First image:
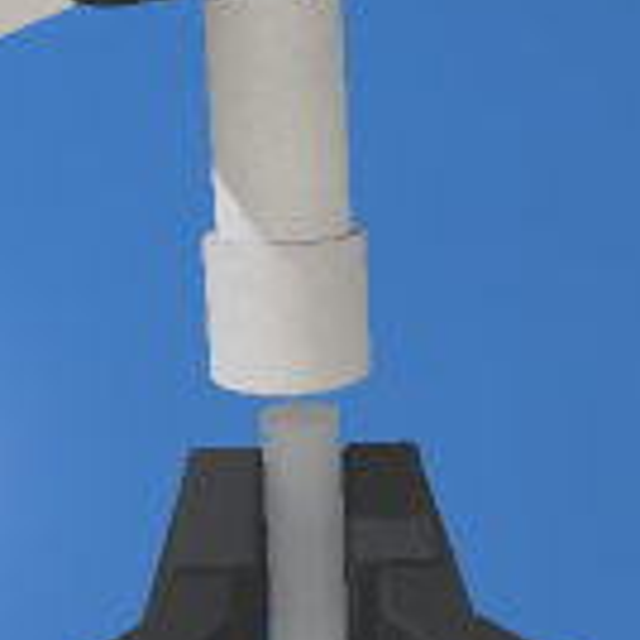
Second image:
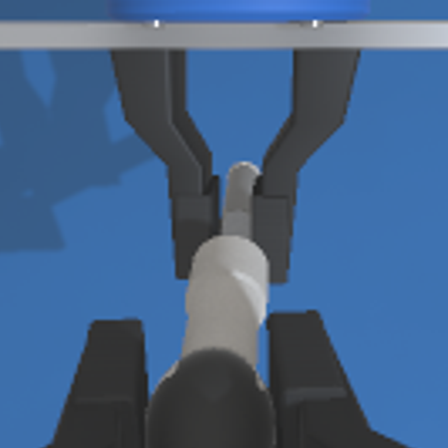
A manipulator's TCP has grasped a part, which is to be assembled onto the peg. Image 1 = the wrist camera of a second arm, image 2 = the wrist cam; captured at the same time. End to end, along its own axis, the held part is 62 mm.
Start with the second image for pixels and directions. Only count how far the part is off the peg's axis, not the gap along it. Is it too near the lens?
Yes
